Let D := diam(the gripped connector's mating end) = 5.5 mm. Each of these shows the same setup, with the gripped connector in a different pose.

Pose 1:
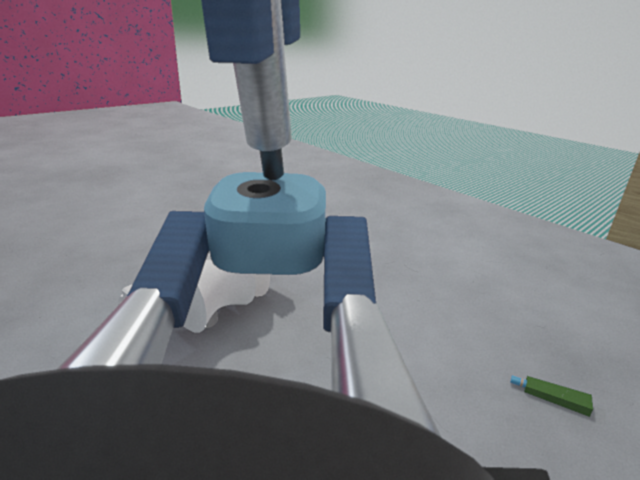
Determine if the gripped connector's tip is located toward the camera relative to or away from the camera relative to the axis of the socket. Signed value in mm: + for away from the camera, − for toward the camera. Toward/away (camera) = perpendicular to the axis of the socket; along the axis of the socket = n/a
4.9
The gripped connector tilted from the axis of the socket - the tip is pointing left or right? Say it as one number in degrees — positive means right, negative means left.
5

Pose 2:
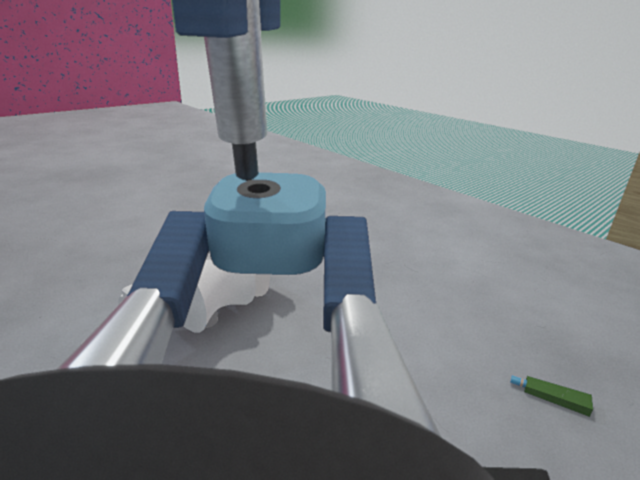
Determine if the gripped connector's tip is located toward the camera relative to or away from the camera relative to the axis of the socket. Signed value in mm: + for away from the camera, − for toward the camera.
-1.5
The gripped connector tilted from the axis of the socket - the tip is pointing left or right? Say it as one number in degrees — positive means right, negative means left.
2

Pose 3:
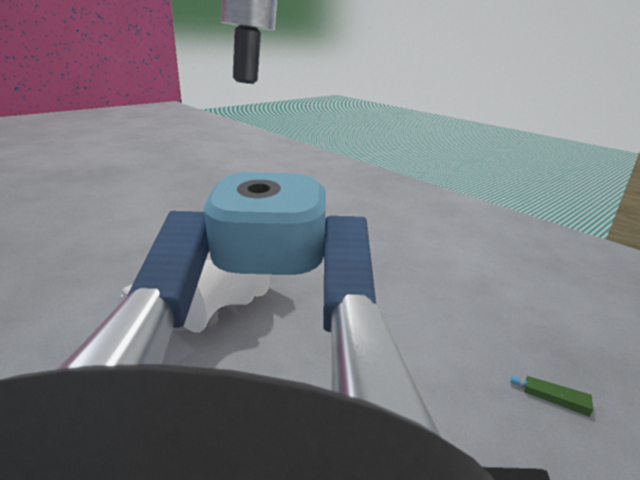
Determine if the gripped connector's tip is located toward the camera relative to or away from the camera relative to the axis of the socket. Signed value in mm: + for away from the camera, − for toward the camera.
0.5
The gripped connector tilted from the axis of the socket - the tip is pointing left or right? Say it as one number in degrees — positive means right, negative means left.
-7

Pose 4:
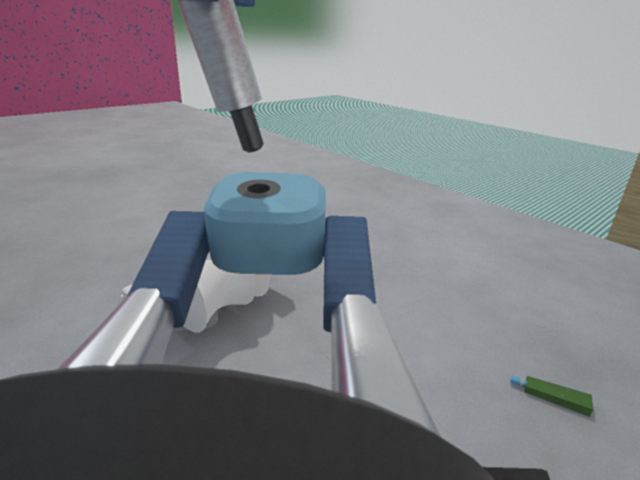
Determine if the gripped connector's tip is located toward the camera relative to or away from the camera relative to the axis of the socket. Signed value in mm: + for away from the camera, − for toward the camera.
3.8
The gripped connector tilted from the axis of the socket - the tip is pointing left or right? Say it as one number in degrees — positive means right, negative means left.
14

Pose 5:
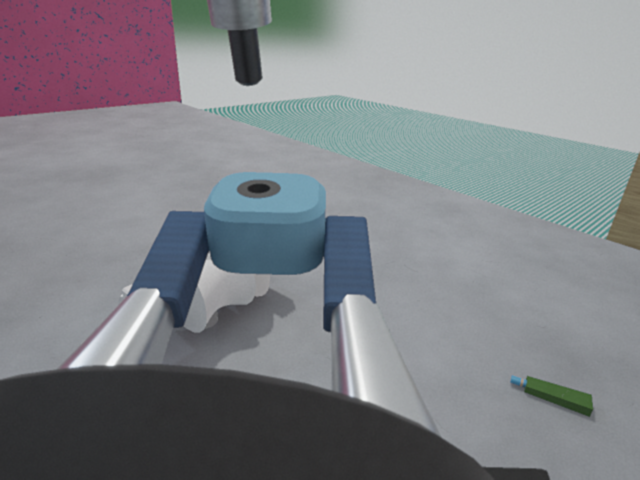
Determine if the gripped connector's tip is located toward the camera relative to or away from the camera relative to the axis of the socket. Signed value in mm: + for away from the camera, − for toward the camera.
-7.2
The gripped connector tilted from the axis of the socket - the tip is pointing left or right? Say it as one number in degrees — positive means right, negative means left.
4

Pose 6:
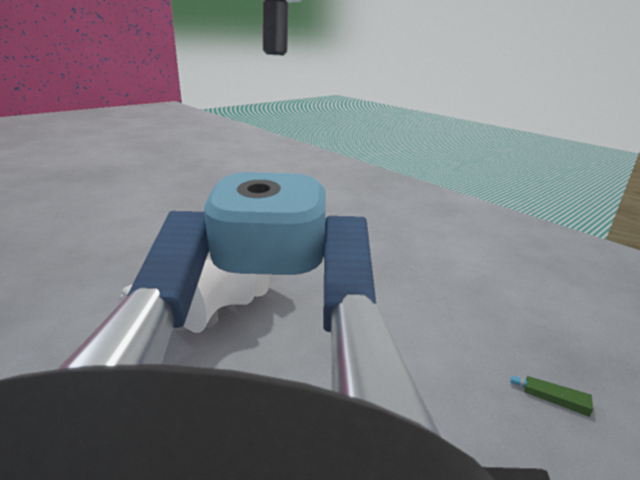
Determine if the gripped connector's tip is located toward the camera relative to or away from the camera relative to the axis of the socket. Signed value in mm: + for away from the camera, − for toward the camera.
5.2
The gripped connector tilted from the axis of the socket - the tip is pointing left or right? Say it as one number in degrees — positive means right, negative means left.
-3

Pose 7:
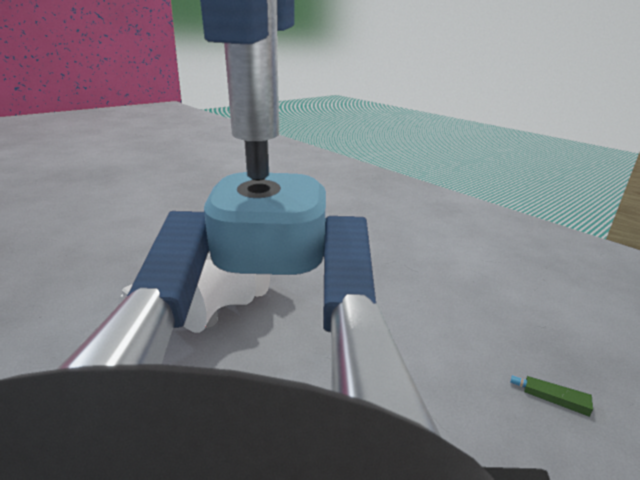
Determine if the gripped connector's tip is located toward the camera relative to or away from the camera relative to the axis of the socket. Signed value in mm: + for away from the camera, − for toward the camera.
0.0
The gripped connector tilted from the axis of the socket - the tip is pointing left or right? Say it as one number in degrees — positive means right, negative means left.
0

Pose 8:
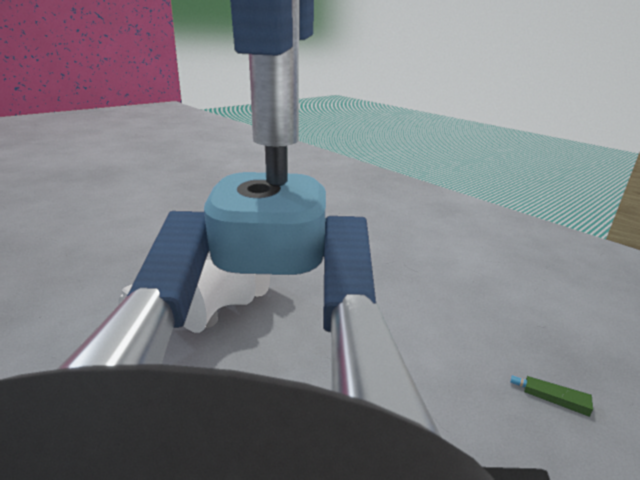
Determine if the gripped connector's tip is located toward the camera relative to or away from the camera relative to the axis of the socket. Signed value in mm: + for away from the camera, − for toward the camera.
1.0
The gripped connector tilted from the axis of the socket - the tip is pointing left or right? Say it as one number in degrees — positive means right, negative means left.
0
